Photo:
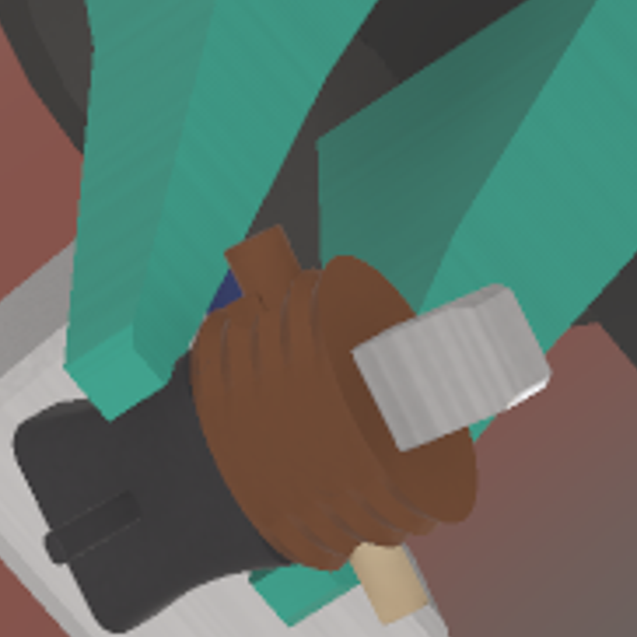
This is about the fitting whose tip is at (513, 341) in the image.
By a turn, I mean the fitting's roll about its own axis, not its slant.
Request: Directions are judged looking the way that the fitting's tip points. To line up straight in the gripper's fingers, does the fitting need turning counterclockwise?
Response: no
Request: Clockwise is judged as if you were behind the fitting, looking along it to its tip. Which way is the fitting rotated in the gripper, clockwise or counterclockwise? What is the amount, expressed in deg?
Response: 19° counterclockwise
